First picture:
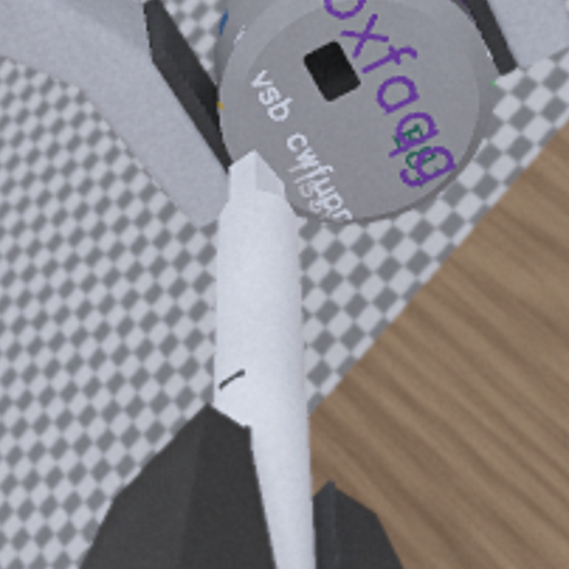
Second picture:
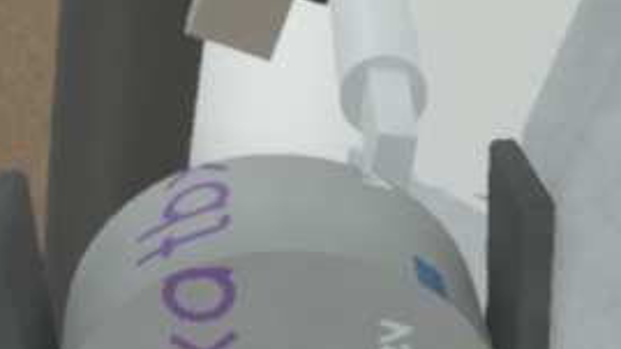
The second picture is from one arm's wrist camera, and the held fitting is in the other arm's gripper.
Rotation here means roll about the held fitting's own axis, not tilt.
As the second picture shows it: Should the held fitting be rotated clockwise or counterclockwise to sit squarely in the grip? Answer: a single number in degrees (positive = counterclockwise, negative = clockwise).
-13
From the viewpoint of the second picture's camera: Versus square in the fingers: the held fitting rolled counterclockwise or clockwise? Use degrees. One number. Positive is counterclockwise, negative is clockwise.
13
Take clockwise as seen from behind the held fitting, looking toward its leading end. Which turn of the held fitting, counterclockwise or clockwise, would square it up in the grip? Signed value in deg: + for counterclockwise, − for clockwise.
13
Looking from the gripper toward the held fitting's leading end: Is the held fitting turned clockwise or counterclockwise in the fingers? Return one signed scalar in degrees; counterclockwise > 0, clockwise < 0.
-13
